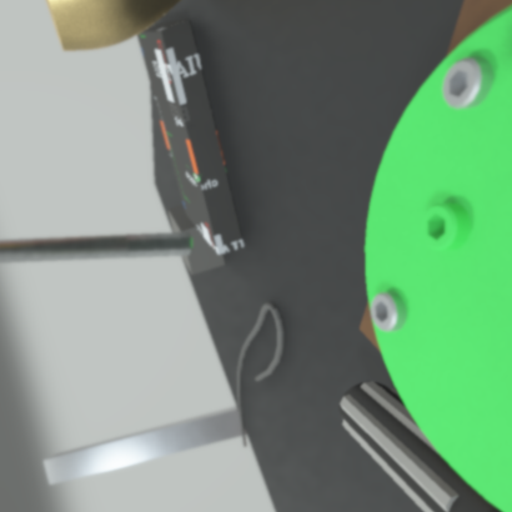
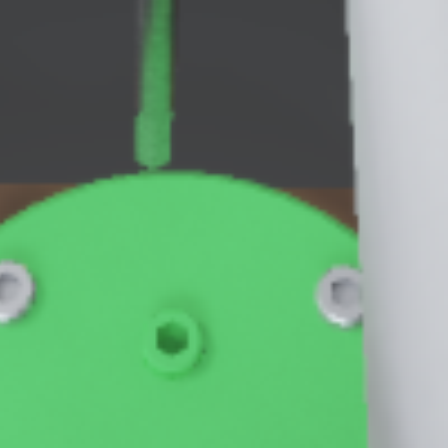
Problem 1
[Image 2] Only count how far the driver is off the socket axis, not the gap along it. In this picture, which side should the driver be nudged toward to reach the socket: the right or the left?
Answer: It should be nudged toward the right.

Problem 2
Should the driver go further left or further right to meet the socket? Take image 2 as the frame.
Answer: right

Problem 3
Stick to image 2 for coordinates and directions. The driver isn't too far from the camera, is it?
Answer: Yes, it is.

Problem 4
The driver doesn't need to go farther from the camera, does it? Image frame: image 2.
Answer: No, it doesn't.

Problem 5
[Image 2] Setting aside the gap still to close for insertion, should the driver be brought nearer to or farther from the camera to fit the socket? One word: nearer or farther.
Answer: nearer
